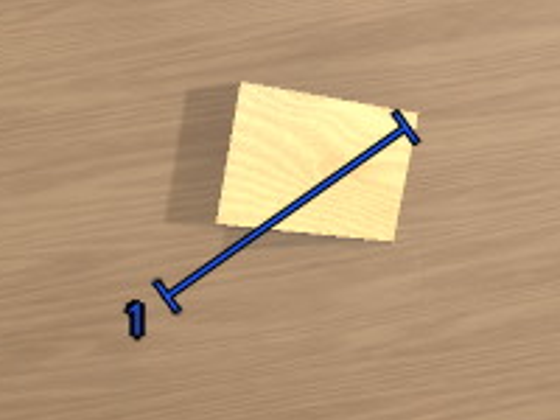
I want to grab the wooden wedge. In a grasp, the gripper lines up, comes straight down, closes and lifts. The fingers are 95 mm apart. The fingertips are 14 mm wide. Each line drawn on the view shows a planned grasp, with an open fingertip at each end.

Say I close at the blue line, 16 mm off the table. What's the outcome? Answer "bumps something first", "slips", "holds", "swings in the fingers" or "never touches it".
slips
